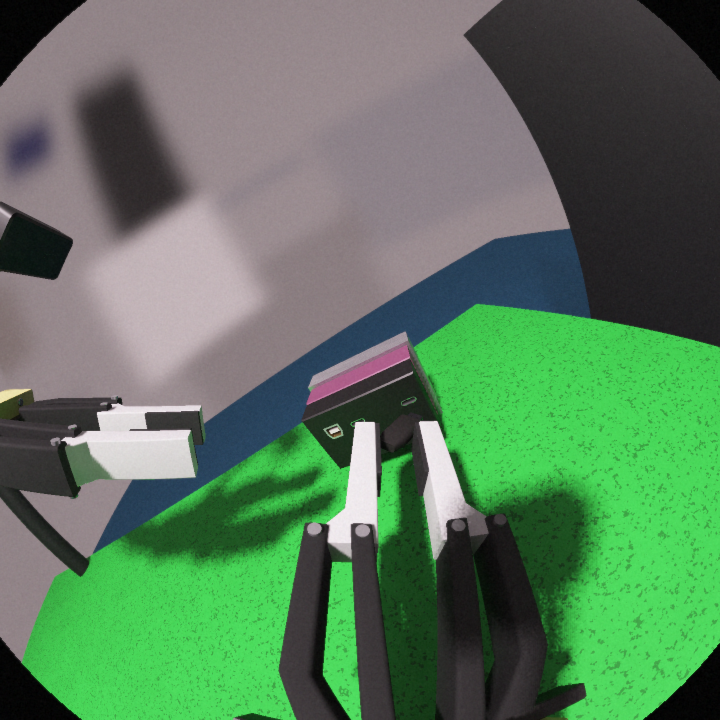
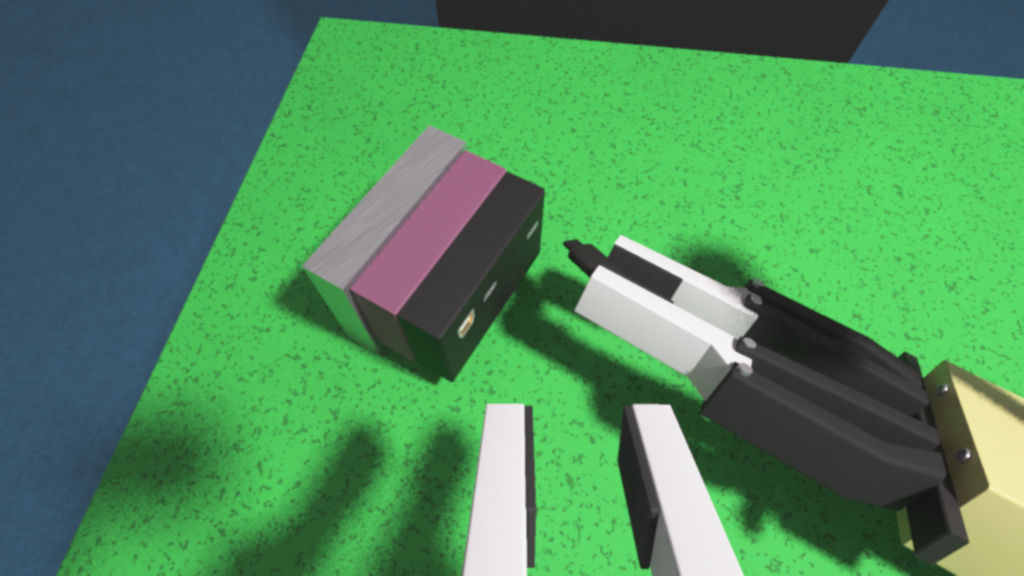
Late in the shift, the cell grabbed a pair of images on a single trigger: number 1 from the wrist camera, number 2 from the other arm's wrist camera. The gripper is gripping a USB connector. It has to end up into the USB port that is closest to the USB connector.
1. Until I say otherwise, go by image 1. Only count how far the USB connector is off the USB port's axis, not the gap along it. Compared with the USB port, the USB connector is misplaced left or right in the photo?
Right
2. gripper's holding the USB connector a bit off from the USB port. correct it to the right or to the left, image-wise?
to the left
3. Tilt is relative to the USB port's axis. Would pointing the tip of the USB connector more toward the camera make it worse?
No
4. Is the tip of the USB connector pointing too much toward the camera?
No
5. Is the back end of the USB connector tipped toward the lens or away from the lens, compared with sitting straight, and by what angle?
Toward the lens, 13°
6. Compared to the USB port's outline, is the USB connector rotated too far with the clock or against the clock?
with
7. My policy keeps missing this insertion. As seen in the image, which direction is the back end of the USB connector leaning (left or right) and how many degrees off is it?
Left, 30 degrees
